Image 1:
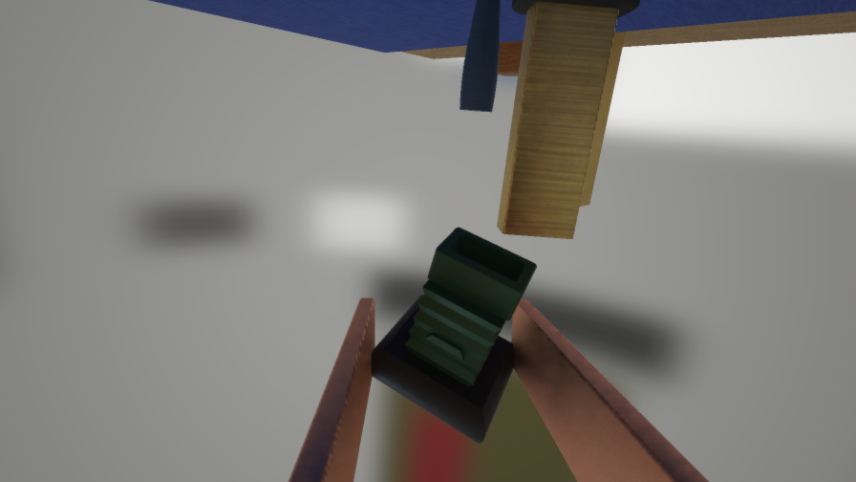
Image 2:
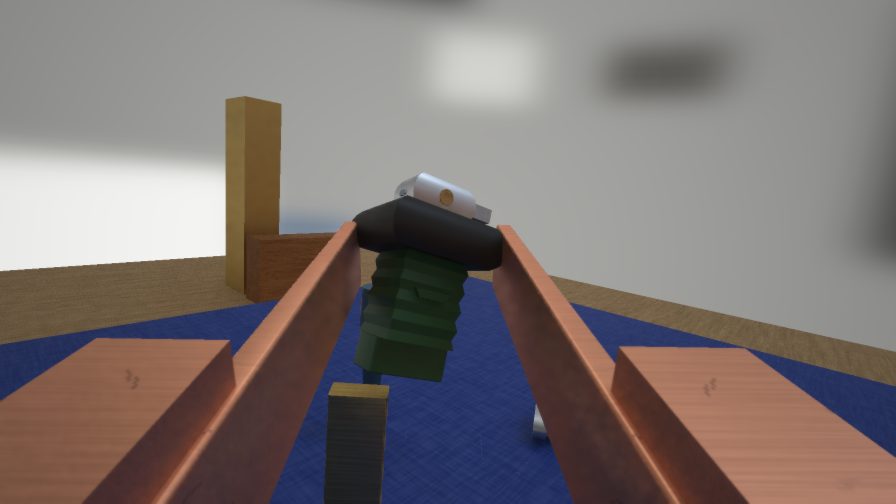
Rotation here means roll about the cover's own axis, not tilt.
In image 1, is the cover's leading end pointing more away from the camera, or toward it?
toward
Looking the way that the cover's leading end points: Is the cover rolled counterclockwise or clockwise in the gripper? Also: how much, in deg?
29° counterclockwise
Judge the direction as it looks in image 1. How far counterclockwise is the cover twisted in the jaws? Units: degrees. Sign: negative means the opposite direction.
-29
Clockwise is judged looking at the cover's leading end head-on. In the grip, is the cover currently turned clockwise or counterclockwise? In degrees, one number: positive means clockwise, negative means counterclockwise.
+29
